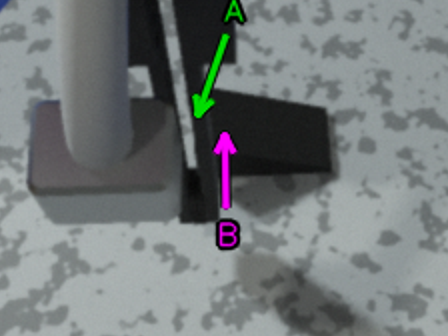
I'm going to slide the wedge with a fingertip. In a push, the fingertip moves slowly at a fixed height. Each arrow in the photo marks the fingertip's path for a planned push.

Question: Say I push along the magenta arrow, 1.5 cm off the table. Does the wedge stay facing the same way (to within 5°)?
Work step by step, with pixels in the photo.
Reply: The push goes from (225, 206) to (224, 135).
In the photo, it goes mostly up.
The center of mass is at (246, 134). Projected to the push's height, it's at (246, 123).
The push's line passes left of the center of mass.
Pushing up, left of the center of mass, turns it clockwise.
Answer: No.
